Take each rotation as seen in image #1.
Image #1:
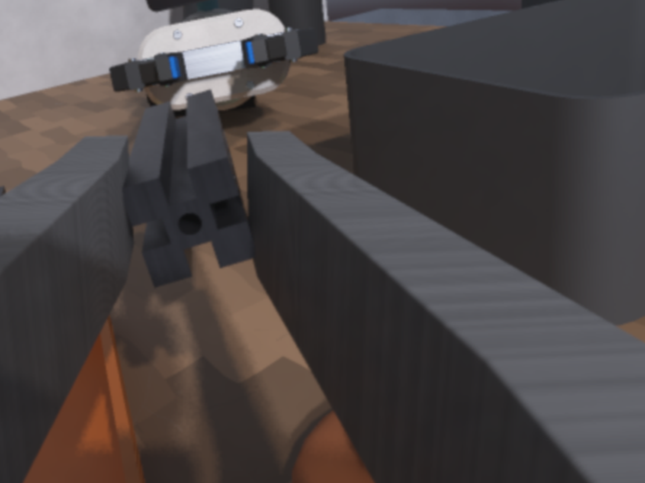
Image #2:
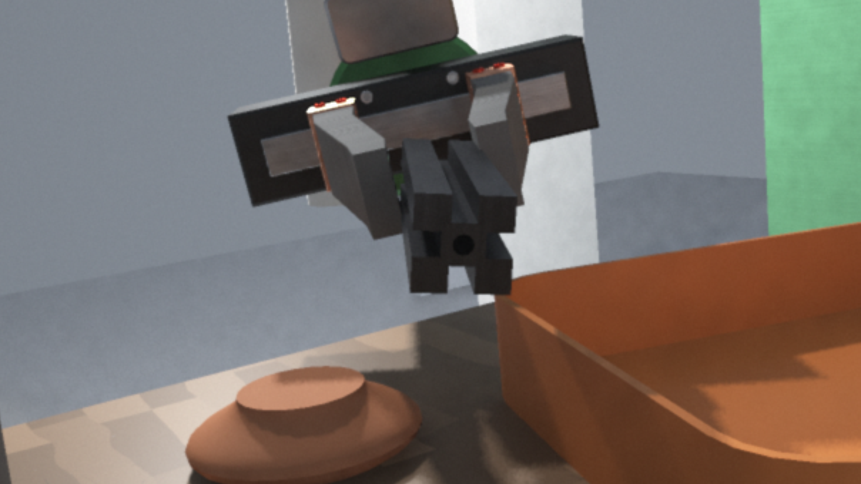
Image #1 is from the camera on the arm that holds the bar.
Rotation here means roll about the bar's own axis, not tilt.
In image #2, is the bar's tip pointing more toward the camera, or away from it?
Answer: Toward

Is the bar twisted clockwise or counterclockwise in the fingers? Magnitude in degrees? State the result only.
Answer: Counterclockwise, 15 degrees

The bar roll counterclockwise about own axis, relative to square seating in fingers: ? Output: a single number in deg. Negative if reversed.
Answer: +15
